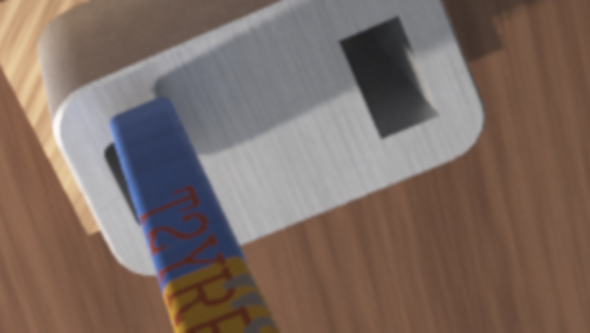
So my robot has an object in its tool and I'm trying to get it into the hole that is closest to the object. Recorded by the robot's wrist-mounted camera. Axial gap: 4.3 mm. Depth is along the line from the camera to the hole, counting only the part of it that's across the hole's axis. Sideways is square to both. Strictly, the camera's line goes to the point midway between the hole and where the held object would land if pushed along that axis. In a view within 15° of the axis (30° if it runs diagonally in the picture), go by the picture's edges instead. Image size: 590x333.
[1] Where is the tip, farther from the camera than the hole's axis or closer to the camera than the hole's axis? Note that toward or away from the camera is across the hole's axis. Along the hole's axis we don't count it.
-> closer

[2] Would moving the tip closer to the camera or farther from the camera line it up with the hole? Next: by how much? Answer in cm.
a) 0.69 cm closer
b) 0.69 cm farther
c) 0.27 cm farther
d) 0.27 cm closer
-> b

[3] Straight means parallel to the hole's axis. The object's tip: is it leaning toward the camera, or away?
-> away

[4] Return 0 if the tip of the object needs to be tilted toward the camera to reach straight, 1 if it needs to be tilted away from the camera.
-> 0

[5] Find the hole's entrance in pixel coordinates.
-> [153, 177]

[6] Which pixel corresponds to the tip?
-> [156, 148]

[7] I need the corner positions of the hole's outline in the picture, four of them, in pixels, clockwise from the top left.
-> [99, 148], [165, 120], [206, 205], [141, 232]

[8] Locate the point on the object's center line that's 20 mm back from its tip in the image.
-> [181, 212]

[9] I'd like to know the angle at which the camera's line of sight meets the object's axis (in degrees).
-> 25

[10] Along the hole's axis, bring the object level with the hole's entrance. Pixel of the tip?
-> [150, 134]

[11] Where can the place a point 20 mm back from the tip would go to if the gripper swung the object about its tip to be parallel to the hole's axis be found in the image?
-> [184, 226]
